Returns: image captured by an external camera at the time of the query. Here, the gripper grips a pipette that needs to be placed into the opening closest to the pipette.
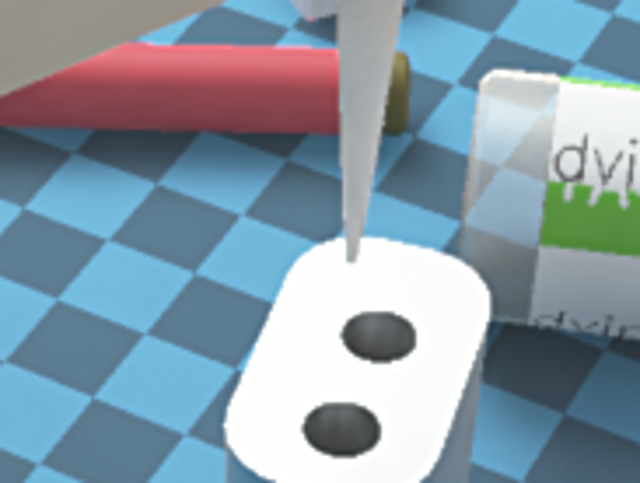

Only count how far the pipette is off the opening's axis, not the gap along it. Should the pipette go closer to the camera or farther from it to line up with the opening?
Farther
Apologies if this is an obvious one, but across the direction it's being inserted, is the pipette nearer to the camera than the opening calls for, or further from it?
nearer
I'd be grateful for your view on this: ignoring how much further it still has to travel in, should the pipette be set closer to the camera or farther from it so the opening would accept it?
farther
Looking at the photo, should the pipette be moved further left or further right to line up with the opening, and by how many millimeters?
Further right, 4.6 mm
